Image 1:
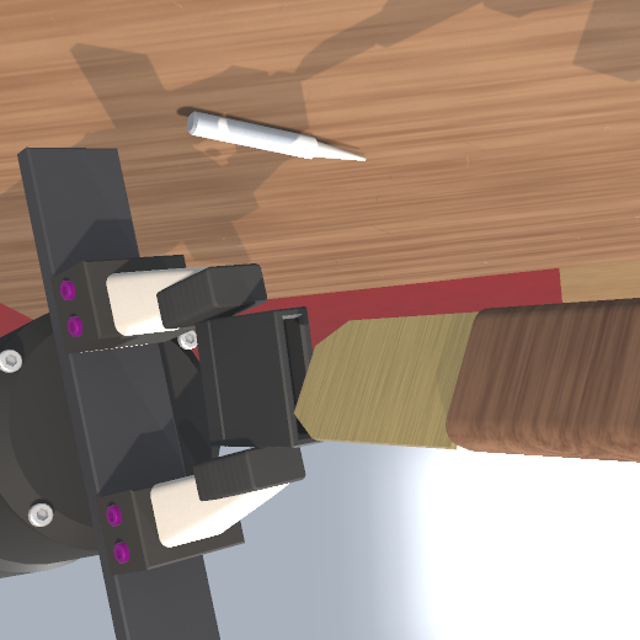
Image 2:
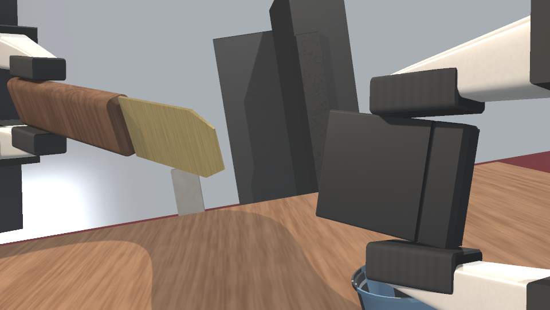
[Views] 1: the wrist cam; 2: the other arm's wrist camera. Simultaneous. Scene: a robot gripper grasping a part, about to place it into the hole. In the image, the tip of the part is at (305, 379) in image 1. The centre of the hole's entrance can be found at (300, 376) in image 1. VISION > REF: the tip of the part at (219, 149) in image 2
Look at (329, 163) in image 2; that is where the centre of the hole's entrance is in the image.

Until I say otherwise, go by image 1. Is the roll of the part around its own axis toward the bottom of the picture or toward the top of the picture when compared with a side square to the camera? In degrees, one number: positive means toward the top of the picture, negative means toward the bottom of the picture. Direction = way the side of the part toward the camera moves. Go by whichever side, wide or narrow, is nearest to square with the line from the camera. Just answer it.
20
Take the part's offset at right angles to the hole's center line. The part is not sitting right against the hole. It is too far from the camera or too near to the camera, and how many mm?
Too near to the camera, by 13.6 mm.
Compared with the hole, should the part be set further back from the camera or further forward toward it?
Further back
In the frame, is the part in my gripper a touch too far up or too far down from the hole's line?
down
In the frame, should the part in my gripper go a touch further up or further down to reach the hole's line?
up
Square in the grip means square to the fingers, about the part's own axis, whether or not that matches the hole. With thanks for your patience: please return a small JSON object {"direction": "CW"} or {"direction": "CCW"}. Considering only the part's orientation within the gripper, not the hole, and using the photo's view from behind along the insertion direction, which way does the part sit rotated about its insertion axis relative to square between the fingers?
{"direction": "CW"}
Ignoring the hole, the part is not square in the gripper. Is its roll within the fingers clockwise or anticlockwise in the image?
Clockwise
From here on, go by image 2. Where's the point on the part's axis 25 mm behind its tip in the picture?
(161, 134)
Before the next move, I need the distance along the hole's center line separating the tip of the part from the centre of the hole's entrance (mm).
25.0
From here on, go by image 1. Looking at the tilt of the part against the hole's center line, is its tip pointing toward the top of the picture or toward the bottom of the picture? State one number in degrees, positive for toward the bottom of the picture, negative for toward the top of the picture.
-2
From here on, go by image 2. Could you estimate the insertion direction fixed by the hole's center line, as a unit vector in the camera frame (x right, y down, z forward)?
[0.75, 0.14, -0.64]
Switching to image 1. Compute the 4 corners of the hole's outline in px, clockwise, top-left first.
(284, 318), (300, 317), (315, 433), (300, 436)
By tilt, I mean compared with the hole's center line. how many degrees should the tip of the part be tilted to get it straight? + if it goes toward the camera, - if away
-2°
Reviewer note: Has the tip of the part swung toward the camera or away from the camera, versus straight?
The tip has swung 2° toward the camera.
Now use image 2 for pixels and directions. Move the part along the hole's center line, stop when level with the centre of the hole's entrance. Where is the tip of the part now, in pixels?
(295, 164)
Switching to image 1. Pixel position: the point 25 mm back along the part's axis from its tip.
(398, 379)
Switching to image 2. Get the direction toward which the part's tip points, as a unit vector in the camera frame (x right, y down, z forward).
[0.73, 0.17, -0.66]
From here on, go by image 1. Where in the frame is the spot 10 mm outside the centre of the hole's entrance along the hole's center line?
(328, 374)
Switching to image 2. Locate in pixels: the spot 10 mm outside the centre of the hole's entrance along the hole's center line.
(298, 157)
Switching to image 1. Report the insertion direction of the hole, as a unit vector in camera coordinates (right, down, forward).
[-0.66, 0.06, 0.75]
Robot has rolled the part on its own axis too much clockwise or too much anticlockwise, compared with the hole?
clockwise
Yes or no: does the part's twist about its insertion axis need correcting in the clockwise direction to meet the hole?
No
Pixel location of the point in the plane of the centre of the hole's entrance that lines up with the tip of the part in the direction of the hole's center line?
(233, 384)
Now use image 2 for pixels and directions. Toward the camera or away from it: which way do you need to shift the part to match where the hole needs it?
Away
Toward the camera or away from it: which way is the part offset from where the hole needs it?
Toward
